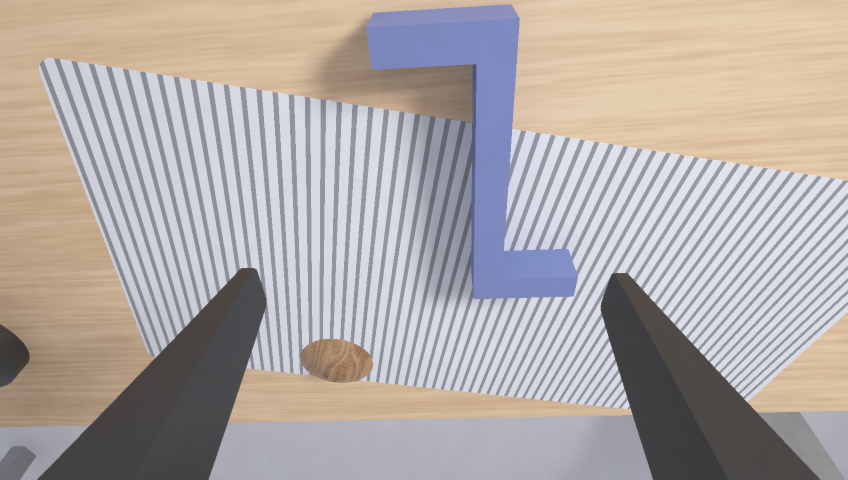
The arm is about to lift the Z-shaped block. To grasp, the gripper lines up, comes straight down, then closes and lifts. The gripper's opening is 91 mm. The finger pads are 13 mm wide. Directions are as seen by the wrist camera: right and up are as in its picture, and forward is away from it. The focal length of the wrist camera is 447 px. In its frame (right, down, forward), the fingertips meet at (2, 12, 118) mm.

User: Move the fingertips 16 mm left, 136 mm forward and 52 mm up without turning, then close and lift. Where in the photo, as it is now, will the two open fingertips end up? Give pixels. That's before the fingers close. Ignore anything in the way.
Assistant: (321, 169) and (480, 170)

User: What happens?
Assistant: A finger hits the Z-shaped block on the way in.
